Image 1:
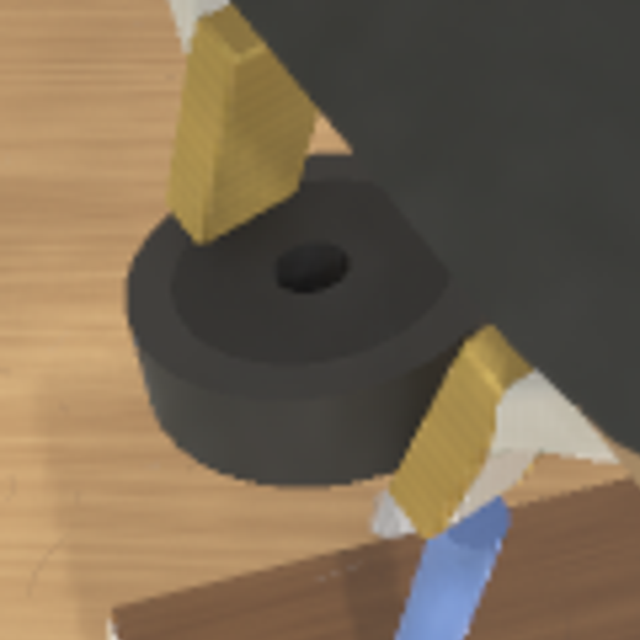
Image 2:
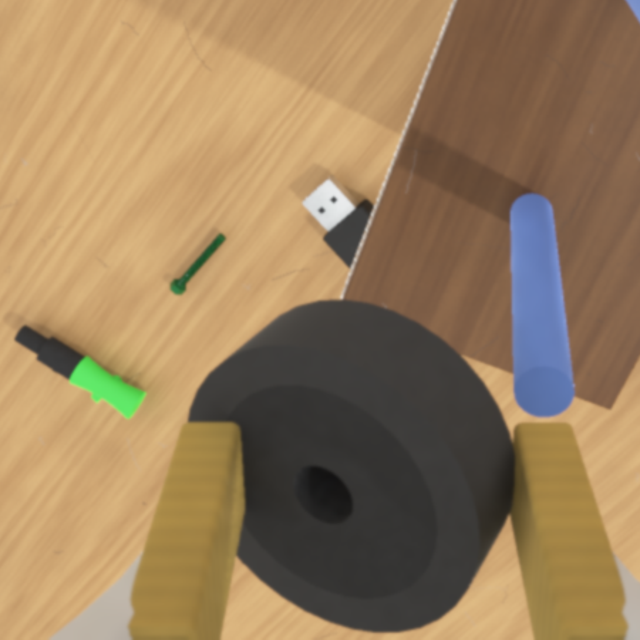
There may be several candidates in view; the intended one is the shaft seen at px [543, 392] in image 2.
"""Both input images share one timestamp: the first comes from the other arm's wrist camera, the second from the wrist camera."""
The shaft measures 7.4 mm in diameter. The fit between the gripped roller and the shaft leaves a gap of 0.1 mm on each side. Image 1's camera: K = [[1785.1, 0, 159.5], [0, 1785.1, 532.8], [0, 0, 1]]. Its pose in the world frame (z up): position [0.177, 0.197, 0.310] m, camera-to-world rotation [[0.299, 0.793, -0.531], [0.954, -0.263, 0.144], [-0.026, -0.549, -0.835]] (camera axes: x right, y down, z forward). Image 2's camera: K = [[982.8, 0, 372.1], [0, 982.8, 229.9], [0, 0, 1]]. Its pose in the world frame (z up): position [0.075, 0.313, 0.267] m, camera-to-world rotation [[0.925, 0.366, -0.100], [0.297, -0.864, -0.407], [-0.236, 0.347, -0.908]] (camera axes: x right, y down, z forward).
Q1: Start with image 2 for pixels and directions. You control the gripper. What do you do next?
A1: Tilt the gripped roller's back end 19.8 degrees to the right, pivoting on its leading end. Shift the gripped roller 20 mm to the right and 4 mm nearer to the camera. Then push it straight on.
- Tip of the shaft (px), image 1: (473, 516)
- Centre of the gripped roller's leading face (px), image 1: (327, 361)
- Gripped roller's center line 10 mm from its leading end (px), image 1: (314, 285)
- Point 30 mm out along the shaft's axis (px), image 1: (530, 357)
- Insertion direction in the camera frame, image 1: [-0.01, 0.45, 0.89]
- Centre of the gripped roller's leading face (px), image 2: (373, 435)
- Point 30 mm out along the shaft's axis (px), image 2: (555, 563)
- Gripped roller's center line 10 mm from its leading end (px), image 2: (333, 483)
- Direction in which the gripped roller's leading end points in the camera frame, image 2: [0.45, -0.36, 0.82]
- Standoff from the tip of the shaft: 6 mm
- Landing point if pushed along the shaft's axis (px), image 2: (378, 407)
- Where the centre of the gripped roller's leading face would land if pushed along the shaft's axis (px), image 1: (321, 392)

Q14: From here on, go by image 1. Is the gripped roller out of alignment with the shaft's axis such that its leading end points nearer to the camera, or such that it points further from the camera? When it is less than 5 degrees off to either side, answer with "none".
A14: Nearer
